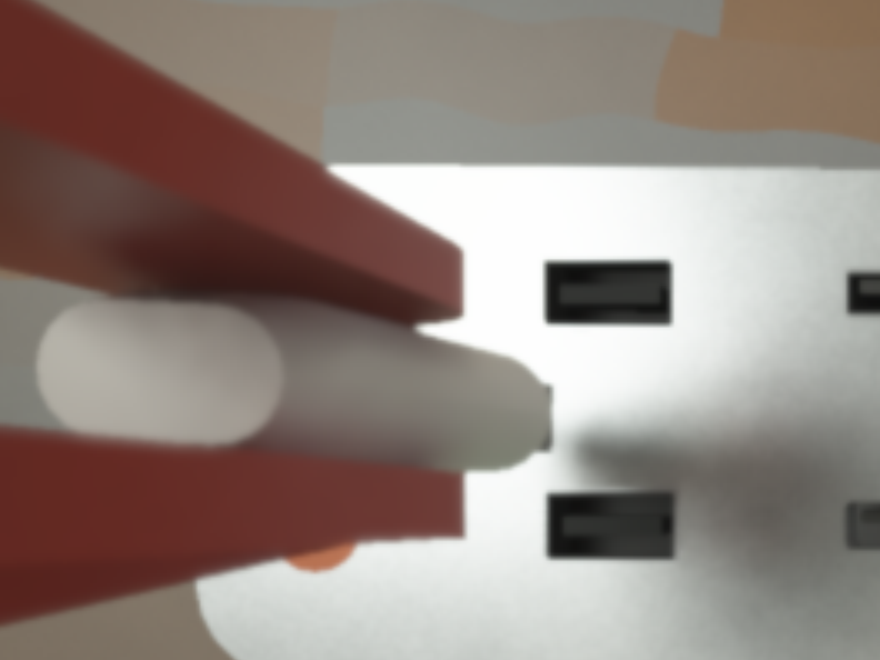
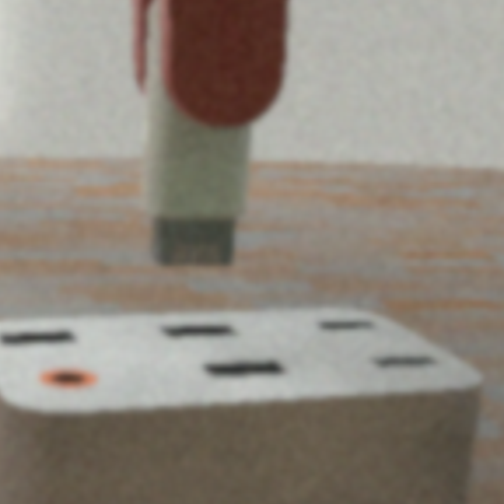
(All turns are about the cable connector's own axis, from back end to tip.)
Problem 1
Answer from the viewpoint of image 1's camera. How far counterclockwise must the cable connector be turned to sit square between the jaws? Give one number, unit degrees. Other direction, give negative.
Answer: +3
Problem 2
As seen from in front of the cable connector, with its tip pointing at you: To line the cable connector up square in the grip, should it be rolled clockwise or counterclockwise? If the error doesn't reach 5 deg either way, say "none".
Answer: none
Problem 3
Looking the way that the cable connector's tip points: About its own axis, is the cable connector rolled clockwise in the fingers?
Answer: Yes
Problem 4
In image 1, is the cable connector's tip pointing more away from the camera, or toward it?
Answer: Away
